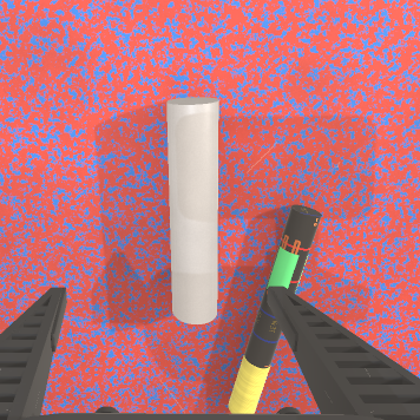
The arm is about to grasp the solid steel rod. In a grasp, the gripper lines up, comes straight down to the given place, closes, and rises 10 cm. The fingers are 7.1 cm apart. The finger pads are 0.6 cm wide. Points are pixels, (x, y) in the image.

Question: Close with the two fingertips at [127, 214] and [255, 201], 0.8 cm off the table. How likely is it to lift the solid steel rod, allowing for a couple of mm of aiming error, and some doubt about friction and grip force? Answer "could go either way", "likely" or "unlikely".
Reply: likely
